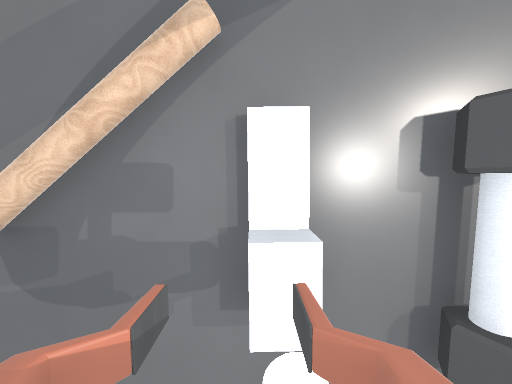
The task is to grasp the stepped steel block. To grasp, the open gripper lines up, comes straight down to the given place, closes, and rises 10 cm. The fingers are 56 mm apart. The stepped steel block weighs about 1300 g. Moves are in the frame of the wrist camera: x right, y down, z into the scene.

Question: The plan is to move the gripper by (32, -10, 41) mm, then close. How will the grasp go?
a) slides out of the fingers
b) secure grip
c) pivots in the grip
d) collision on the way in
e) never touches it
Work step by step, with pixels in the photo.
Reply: Open fingertips: (245, 254) and (332, 253)
Their height above the table: 25 mm
Way in: clear.
The fingers overlap it by 21 mm from their tips.
Width at the pads: 39 mm
Once gripped, the pads press on it head-on.
Weight: about 1300 g
Center of mass: (279, 241), 6 mm horizontally from the middle of where it's gripped
The pads can hold that.
Answer: b

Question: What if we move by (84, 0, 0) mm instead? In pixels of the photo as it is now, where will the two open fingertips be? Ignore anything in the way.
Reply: (355, 301) and (478, 300)

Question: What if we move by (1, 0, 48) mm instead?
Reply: (197, 265) and (281, 265)

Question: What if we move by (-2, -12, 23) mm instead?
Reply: (180, 259) and (282, 259)

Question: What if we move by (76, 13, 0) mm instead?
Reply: (337, 330) and (460, 328)

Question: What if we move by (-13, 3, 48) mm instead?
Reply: (176, 269) and (261, 269)

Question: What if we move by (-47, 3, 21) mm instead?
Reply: (96, 287) and (200, 286)

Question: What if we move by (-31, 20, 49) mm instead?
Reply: (150, 295) and (234, 294)
